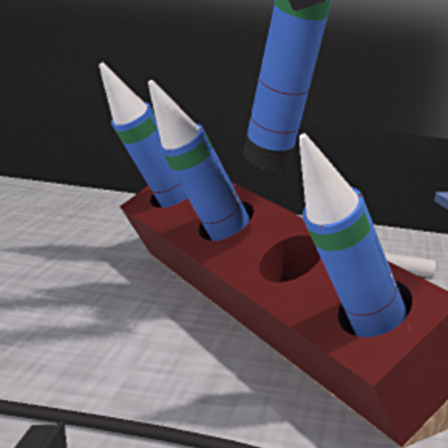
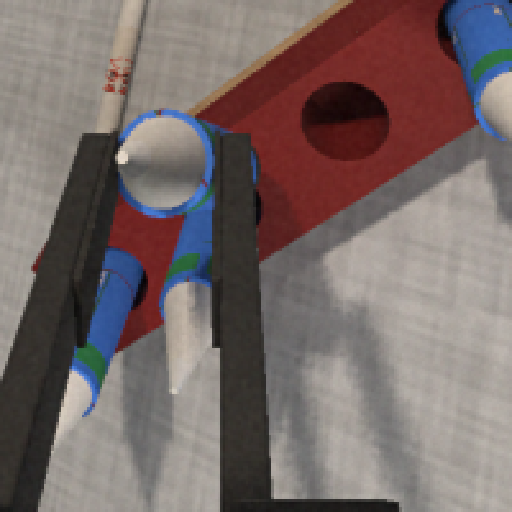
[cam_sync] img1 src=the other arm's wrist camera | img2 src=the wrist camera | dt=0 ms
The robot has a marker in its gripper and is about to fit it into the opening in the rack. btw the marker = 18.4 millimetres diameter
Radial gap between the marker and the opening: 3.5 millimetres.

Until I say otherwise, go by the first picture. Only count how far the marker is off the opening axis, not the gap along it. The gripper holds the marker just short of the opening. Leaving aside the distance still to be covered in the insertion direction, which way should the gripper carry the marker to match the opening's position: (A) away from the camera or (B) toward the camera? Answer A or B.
B

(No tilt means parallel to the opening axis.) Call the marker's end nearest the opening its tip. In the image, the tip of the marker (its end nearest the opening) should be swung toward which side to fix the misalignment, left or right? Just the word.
right

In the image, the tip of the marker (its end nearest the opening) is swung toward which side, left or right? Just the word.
left

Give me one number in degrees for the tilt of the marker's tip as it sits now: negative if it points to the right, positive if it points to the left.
+32°

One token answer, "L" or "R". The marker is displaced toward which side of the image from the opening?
R

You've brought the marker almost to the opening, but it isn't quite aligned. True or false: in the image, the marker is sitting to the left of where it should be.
False

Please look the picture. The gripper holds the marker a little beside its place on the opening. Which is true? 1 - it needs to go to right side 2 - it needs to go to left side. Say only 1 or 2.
2
